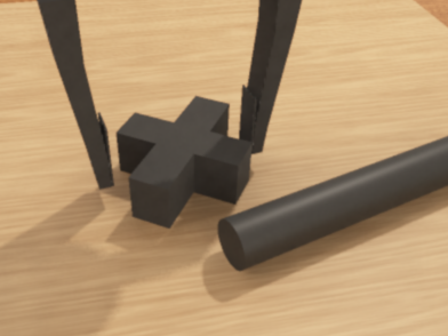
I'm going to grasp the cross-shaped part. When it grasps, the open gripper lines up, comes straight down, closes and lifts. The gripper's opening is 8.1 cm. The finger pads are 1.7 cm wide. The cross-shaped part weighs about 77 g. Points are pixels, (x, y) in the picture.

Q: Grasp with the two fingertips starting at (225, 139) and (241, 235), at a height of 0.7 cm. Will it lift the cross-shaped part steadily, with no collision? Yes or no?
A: No
